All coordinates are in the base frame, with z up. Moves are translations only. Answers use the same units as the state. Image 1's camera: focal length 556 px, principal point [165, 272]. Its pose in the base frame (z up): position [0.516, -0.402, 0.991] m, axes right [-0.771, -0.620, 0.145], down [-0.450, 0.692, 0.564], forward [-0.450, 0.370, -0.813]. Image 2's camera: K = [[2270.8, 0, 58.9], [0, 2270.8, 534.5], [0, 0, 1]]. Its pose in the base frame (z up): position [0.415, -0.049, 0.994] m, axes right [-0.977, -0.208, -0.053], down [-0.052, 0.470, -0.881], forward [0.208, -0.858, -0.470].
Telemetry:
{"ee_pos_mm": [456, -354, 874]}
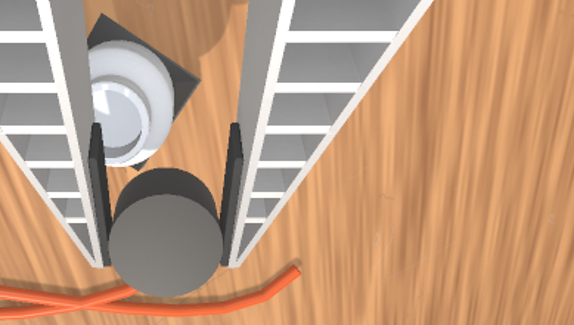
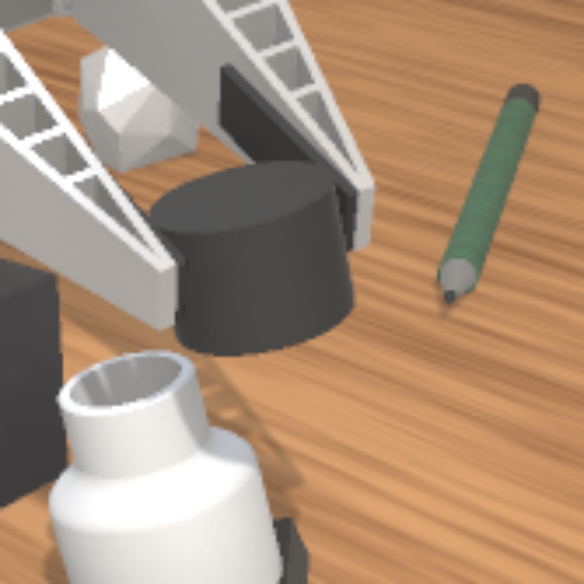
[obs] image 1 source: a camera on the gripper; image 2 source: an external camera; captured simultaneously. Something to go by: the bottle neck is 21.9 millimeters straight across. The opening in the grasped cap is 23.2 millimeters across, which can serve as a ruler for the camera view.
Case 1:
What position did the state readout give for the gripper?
[456, -354, 874]
